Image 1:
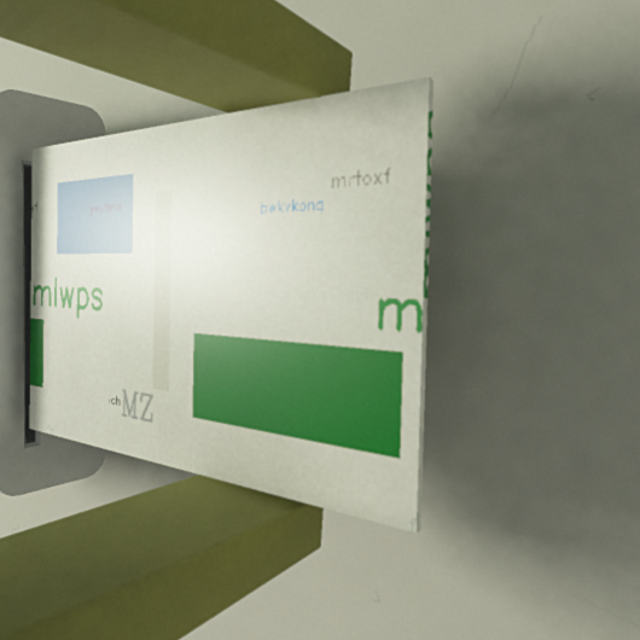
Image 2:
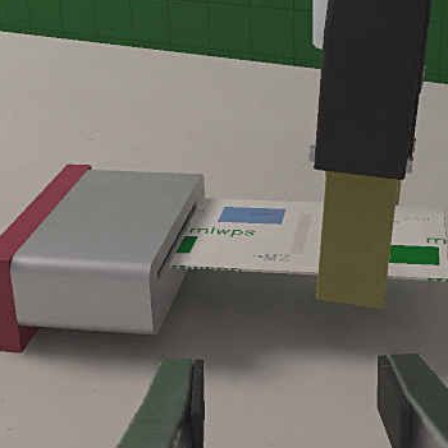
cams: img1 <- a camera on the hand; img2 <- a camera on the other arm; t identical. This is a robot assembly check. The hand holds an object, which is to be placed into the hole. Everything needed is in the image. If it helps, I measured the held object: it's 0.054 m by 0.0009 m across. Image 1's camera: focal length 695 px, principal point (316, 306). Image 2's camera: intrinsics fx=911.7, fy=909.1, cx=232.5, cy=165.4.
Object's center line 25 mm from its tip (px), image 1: (111, 293)
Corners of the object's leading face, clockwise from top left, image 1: (31, 156), (36, 157), (33, 420), (29, 421)
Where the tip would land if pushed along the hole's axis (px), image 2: (181, 229)
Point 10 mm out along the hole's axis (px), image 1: (60, 307)
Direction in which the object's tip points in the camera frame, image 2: [-0.98, -0.03, 0.18]
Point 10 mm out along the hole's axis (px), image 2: (207, 238)
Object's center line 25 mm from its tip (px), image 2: (260, 233)
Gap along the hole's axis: 2.4 mm
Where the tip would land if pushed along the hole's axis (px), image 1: (25, 289)
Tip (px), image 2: (188, 230)
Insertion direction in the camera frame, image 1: [-0.80, -0.04, 0.60]
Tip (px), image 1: (32, 289)
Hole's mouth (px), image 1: (31, 305)
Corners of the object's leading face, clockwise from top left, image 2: (203, 199), (203, 202), (169, 265), (169, 262)

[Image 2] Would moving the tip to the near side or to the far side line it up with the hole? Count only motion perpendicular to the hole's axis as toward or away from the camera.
Near side

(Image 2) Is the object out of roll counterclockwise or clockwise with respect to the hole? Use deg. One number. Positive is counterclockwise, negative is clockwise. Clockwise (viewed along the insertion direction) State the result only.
-1
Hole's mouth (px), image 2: (179, 237)
